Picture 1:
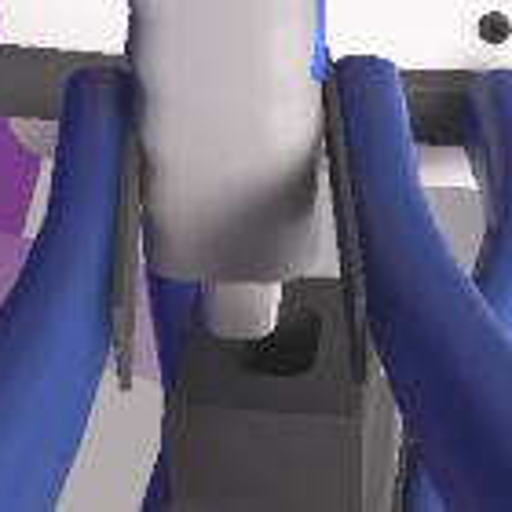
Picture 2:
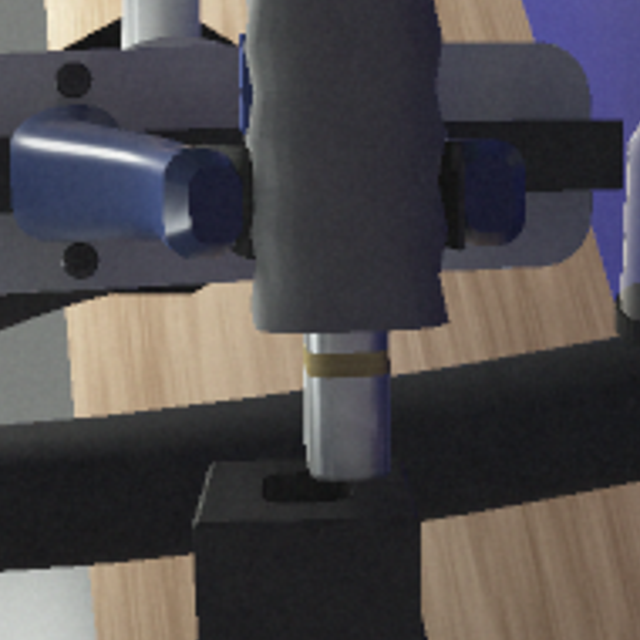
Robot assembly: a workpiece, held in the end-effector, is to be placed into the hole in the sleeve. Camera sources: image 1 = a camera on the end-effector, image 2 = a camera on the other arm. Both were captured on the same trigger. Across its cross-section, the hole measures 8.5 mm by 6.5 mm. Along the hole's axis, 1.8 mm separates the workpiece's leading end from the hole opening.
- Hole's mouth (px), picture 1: x=278, y=339
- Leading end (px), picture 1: x=242, y=307
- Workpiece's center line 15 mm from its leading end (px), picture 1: x=235, y=166
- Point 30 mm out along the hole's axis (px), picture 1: x=268, y=37
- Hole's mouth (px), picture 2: x=306, y=486
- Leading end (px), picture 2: x=348, y=466
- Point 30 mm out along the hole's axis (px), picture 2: x=293, y=71
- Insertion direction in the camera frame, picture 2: [0.03, 0.99, 0.13]
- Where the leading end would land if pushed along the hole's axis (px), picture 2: x=348, y=491
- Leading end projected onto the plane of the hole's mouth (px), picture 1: x=243, y=323

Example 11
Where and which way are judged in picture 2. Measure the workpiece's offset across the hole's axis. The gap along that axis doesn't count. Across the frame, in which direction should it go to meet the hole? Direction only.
left

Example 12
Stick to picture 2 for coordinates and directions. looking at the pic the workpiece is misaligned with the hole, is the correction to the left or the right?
to the left

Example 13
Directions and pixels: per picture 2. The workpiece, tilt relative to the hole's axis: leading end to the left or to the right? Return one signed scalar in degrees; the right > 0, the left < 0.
0.0

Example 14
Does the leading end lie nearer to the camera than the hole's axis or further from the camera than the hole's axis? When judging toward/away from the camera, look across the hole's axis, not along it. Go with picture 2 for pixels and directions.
Nearer

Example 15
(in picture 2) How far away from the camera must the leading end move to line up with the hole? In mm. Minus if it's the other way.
1.6

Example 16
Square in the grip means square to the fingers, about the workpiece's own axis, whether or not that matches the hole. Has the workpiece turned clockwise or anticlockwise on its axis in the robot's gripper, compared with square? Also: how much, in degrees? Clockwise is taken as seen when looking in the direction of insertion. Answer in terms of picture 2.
7.0 deg clockwise
